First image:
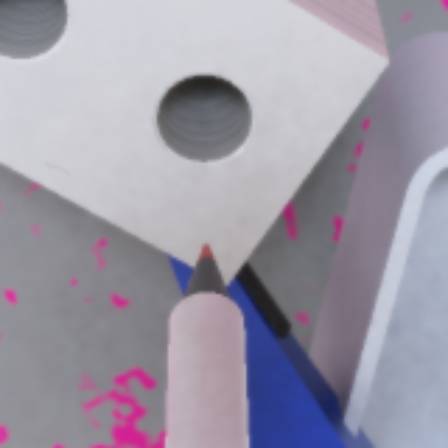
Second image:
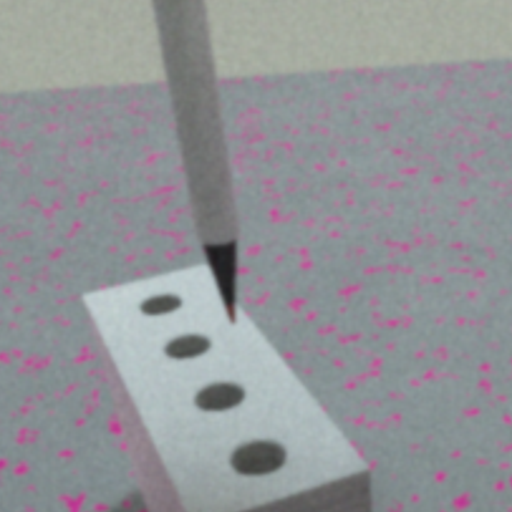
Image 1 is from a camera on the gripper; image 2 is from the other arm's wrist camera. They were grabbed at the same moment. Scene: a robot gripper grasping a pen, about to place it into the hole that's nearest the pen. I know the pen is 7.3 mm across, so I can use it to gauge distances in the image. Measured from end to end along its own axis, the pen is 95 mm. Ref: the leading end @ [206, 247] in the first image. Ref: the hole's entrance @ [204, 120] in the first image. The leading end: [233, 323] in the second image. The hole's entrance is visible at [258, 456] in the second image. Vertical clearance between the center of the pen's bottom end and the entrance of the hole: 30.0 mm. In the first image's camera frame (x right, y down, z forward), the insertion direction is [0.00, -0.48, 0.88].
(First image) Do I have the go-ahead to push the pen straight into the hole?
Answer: Yes. It's lined up and straight, so push it straight in.
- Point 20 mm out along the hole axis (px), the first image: [205, 196]
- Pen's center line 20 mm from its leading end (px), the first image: [206, 347]
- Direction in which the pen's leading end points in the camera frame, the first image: [0.00, -0.48, 0.88]
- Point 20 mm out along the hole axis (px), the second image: [244, 370]
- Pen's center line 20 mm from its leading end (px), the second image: [214, 210]
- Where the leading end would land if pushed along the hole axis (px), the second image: [255, 459]
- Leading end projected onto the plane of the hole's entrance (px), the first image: [205, 127]
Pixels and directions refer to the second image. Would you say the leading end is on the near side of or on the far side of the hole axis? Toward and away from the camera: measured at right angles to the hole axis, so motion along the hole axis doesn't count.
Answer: Near side
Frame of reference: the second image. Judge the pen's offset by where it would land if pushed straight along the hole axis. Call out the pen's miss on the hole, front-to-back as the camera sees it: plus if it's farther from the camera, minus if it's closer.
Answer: -0.7 mm
